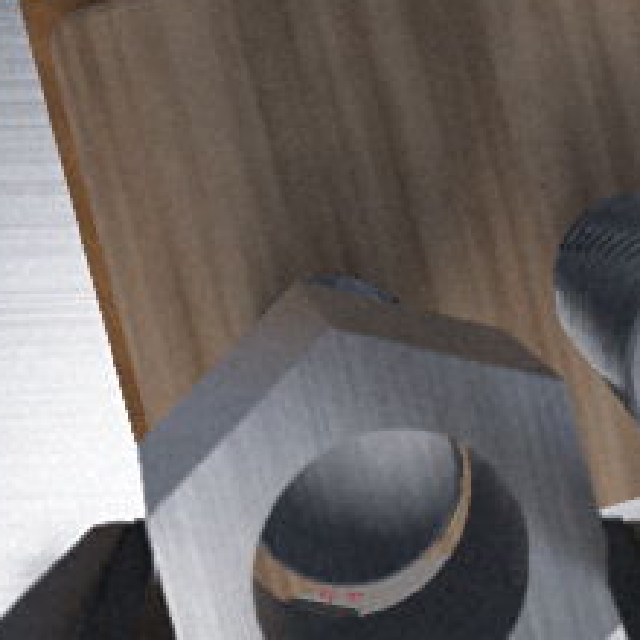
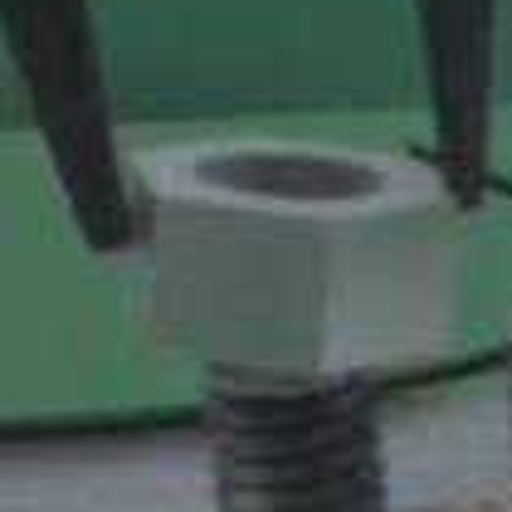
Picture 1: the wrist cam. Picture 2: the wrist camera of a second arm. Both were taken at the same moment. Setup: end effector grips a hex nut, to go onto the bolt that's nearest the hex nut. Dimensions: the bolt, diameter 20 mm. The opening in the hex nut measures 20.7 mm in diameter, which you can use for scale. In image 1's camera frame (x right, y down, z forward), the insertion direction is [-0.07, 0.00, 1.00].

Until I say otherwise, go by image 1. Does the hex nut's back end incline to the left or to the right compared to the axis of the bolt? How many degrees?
8 deg right

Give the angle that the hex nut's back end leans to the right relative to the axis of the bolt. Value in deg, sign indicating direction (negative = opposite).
8

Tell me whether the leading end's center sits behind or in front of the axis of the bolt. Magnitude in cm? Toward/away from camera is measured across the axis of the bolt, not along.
0.00 cm
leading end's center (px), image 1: x=351, y=491
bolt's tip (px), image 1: x=349, y=477
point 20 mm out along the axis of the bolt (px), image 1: x=362, y=571
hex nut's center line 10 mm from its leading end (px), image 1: x=374, y=536
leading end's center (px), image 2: x=284, y=326
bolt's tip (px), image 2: x=287, y=356
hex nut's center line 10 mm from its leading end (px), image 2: x=288, y=238
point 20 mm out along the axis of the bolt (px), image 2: x=270, y=179
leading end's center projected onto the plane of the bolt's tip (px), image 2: x=287, y=356
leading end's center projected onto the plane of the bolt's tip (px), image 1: x=349, y=477
